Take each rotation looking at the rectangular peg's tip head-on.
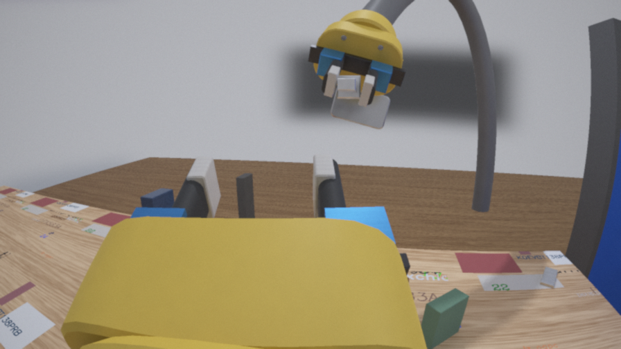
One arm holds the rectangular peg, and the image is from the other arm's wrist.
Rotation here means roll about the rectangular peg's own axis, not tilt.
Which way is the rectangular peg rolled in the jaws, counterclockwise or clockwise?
Counterclockwise

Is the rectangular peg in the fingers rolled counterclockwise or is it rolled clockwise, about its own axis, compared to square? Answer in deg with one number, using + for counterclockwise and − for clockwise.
15
